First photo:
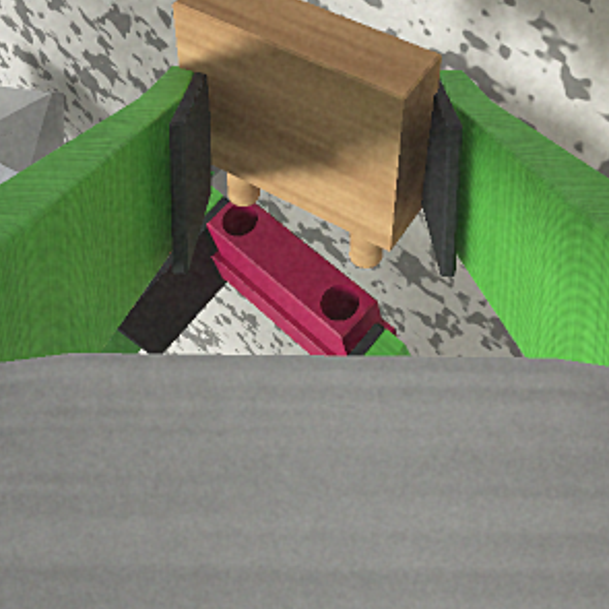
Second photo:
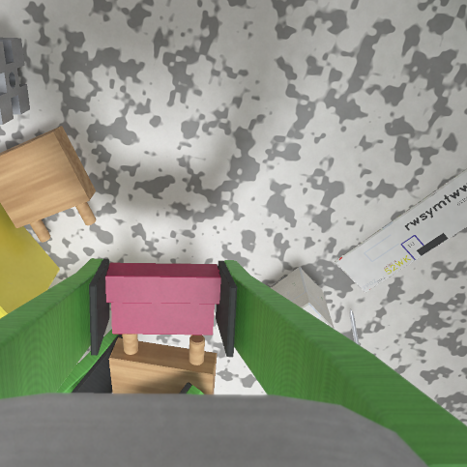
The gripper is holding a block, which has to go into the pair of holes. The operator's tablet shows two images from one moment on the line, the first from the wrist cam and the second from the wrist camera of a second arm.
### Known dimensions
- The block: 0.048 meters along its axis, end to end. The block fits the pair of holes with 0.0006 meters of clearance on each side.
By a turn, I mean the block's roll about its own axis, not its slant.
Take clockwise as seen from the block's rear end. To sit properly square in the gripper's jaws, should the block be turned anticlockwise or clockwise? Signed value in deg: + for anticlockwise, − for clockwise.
32
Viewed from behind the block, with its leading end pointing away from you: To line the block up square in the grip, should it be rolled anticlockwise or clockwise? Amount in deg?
Anticlockwise, 32 deg
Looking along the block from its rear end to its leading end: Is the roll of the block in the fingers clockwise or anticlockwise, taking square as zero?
Clockwise
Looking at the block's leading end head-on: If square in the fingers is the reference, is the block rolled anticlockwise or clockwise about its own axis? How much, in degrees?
Anticlockwise, 32 deg
